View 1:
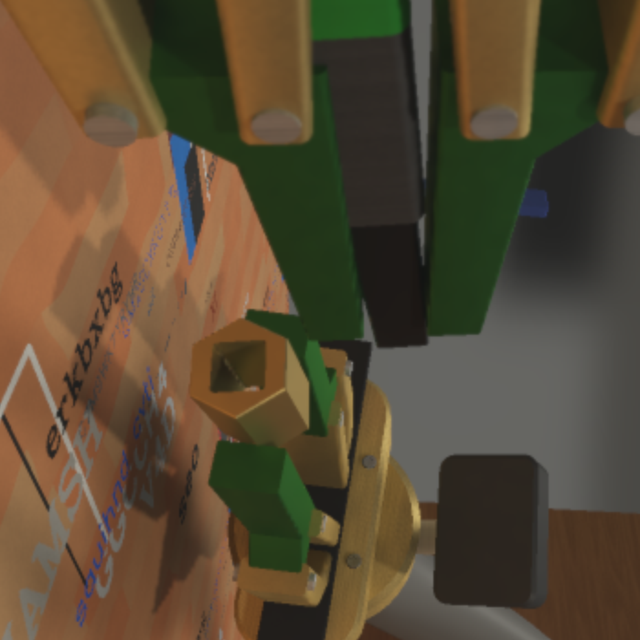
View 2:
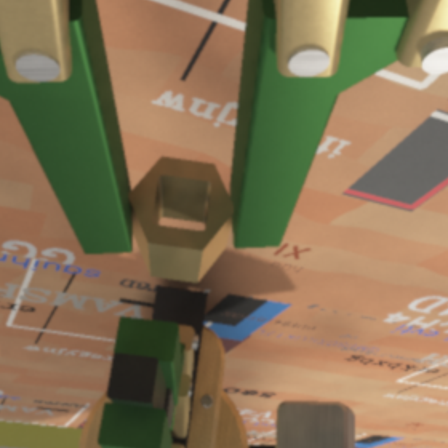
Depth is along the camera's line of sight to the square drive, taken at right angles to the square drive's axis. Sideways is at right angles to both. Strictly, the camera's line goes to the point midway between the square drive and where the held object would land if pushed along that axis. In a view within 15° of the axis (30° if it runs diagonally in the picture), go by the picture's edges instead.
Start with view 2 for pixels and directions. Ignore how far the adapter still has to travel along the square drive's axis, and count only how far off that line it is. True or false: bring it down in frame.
True
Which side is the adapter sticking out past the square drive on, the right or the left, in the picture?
right
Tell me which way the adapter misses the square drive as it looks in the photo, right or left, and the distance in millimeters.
Right, 9.0 millimeters
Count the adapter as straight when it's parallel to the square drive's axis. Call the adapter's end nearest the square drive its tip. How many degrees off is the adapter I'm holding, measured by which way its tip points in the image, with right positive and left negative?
-2°
